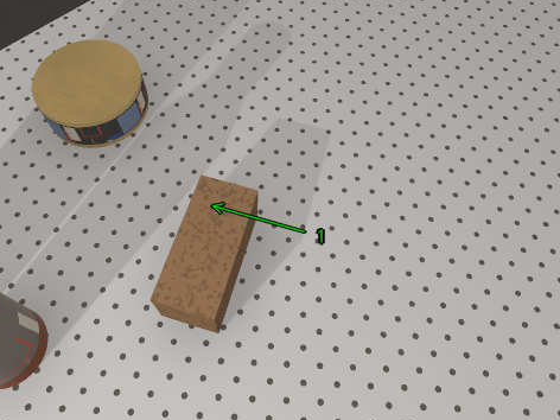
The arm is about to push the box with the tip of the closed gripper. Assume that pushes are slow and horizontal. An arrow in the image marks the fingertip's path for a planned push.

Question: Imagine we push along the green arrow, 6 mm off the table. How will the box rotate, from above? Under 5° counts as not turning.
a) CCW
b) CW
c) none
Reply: a
